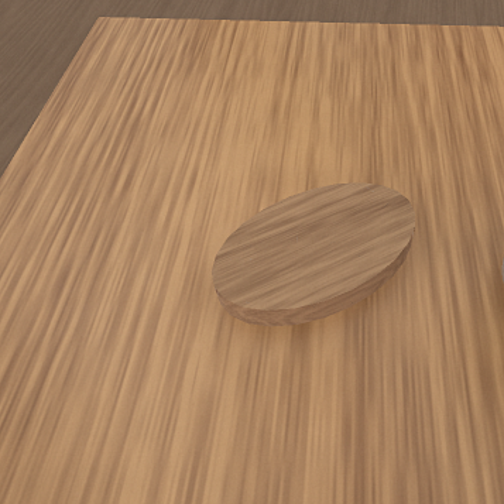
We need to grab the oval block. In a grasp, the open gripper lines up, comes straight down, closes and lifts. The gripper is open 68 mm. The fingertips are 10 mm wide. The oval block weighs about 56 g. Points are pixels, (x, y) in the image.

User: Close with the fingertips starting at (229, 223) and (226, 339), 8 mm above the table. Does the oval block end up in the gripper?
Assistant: No.
